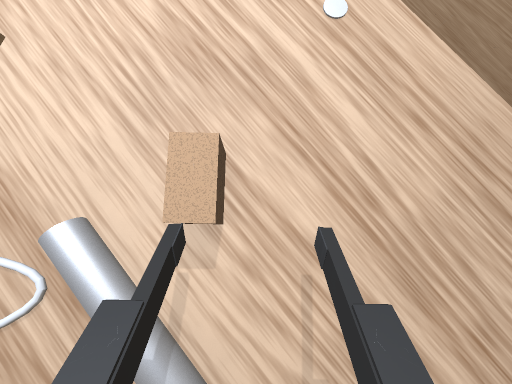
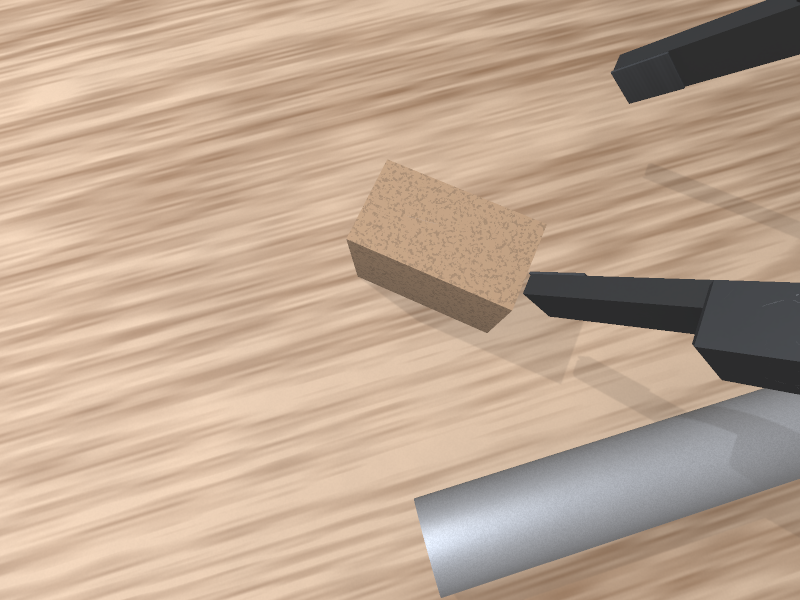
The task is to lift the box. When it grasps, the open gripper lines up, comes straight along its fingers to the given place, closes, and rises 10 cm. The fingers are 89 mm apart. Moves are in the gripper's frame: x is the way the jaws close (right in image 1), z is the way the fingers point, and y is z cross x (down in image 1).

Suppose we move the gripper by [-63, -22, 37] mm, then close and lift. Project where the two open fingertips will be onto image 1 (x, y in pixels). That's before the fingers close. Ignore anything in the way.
[110, 176] and [228, 179]

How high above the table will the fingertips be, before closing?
29 mm

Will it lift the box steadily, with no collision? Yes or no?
Yes
